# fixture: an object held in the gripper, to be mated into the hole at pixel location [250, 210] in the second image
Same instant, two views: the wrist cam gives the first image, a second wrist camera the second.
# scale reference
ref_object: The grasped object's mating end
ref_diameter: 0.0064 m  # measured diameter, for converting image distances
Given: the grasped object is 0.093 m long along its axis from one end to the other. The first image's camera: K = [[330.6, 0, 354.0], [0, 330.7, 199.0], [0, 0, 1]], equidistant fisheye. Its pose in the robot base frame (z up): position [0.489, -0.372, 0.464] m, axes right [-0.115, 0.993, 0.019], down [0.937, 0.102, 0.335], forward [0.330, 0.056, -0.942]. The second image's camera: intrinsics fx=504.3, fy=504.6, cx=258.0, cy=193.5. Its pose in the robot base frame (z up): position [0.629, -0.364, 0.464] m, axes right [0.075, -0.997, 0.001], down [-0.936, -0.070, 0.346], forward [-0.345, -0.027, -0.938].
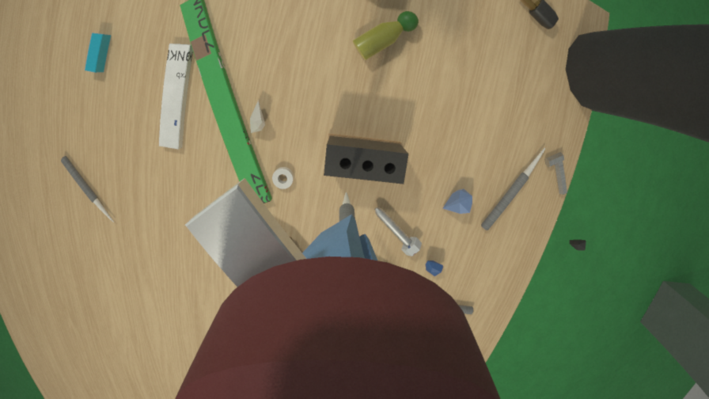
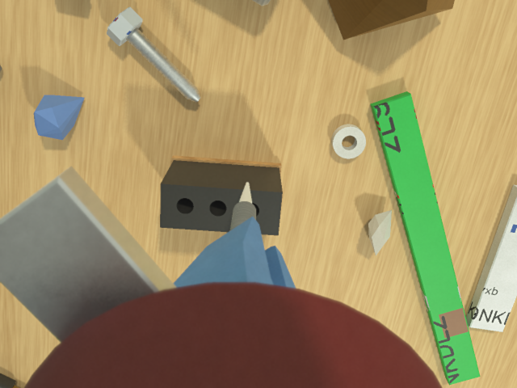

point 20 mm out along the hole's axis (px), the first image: (345, 171)
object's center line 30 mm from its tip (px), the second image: (244, 210)
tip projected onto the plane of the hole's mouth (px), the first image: (346, 188)
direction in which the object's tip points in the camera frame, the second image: [0.01, -0.36, 0.93]
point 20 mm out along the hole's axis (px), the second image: (250, 228)
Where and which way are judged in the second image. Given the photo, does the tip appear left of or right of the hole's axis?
left
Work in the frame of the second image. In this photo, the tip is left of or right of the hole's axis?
left
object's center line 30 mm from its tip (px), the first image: (346, 209)
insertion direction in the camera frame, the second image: [0.00, -0.35, 0.94]
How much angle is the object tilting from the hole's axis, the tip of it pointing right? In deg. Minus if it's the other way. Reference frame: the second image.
0.8
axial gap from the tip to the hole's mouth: 11.7 mm
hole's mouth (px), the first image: (345, 163)
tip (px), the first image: (346, 193)
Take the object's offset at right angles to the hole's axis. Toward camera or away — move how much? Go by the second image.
17.3 mm away from the camera.
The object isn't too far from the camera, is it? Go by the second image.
No, it isn't.
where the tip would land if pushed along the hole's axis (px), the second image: (247, 175)
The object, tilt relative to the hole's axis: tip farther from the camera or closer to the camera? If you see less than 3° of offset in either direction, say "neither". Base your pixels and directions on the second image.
neither
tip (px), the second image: (247, 183)
